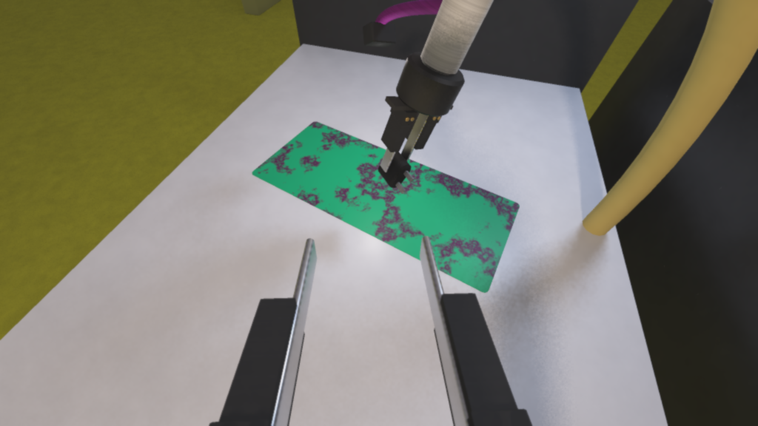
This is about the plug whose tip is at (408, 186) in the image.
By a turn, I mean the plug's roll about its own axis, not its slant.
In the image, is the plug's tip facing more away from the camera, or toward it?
toward
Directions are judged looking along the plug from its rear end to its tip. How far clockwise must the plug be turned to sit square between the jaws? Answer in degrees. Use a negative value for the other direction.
+14.6
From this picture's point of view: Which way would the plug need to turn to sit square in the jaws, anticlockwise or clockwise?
anticlockwise
